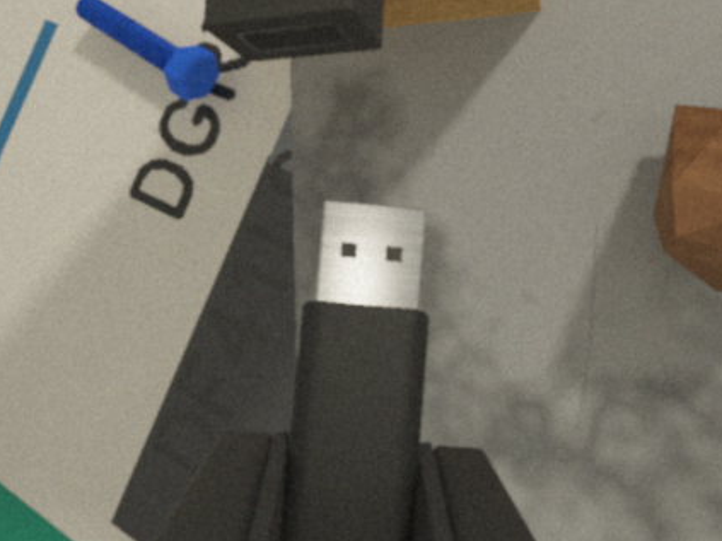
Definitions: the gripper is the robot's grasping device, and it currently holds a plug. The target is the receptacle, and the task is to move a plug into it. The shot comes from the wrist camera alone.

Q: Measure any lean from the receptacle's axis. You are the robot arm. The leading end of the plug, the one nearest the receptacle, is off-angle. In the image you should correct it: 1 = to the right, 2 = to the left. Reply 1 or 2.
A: 2

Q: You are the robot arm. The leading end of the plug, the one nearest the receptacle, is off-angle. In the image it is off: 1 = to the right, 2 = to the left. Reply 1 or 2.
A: 1

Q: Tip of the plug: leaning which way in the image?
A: Right

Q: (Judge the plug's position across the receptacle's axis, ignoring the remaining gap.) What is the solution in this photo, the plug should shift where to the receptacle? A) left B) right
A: A

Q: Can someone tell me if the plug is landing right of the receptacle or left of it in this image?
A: It's landing right of it.

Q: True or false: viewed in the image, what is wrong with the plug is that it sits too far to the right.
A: True

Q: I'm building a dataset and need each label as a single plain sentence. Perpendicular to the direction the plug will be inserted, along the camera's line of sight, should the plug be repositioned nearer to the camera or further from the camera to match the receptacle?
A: It should be repositioned further from the camera.

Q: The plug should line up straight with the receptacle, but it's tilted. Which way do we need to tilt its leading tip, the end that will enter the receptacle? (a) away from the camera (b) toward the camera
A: a
